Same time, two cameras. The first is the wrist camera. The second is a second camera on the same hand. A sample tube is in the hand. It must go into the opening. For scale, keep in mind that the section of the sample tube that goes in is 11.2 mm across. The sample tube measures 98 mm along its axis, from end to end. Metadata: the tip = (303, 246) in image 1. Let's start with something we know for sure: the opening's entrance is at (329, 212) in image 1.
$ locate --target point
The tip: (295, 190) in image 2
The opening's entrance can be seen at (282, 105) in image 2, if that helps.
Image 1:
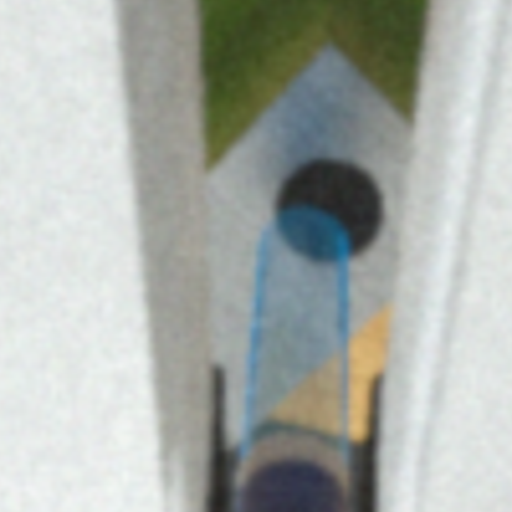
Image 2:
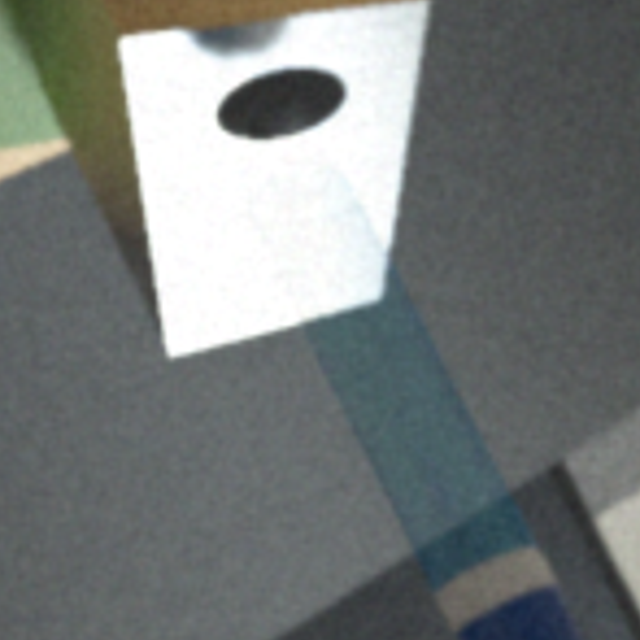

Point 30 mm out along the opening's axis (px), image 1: (327, 334)
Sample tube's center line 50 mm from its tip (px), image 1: (293, 486)
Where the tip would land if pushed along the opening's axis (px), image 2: (259, 120)

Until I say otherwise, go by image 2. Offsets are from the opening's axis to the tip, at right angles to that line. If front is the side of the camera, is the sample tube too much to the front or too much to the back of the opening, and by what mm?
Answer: Too much to the back, 1 mm.

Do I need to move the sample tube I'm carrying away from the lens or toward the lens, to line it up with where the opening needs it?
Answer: I need to move it toward the lens.
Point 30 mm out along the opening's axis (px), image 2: (399, 334)

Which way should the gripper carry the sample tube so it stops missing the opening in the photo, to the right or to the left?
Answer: It should carry it to the right.
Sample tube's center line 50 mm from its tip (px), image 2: (493, 583)
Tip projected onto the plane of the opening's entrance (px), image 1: (304, 211)

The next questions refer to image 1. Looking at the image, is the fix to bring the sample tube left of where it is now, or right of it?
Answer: The fix is to bring it right.

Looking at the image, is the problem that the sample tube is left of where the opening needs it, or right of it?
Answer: It's left of it.

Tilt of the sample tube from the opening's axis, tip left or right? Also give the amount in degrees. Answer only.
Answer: 0°
